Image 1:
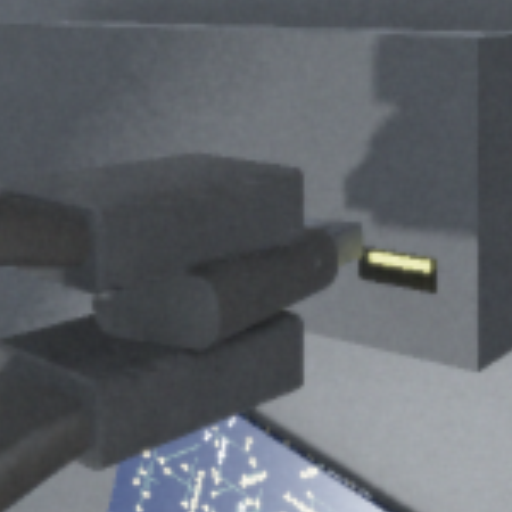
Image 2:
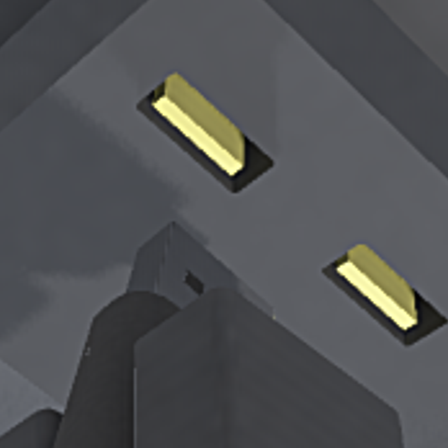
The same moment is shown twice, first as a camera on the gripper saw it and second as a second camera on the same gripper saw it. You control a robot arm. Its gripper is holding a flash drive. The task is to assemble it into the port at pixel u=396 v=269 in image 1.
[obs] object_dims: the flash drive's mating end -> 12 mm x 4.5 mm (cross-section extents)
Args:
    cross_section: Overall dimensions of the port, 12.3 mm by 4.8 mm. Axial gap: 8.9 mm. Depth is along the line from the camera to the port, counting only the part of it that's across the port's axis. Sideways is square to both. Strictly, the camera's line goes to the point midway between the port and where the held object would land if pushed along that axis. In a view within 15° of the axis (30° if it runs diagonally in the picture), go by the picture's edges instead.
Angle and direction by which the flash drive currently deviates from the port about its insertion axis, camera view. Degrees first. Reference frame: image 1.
2.6° counterclockwise
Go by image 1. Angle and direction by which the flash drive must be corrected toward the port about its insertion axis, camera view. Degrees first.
2.6° clockwise
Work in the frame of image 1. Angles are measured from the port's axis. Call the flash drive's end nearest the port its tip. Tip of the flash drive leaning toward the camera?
No
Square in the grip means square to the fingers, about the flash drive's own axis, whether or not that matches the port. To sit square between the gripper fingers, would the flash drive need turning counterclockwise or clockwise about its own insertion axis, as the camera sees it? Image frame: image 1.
Clockwise
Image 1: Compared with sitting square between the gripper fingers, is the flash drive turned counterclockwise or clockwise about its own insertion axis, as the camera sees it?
Counterclockwise
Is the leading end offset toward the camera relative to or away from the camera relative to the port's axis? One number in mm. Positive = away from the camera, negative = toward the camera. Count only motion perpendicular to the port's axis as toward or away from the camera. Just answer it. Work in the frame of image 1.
3.5
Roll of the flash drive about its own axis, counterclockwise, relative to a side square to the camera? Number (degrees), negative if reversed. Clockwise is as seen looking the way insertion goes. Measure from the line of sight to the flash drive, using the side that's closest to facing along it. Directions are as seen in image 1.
-23.6
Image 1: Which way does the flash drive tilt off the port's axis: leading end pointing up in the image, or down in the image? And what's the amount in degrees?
Up, 2.5 degrees
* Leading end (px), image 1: (323, 235)
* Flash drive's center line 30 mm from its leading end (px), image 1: (202, 286)
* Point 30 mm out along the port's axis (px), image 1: (270, 321)
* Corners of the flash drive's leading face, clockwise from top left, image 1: (284, 216), (363, 222), (364, 255), (285, 248)
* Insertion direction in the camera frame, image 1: [0.61, 0.00, 0.79]
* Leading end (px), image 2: (206, 279)
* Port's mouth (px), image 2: (205, 135)
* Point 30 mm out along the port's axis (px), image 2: (187, 378)
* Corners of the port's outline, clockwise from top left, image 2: (133, 106), (175, 71), (276, 163), (234, 195)
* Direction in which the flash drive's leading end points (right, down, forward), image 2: [0.21, -0.61, 0.76]
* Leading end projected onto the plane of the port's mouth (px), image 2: (211, 215)
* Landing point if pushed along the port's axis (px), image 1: (357, 224)
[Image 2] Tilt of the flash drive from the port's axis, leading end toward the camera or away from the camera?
Away
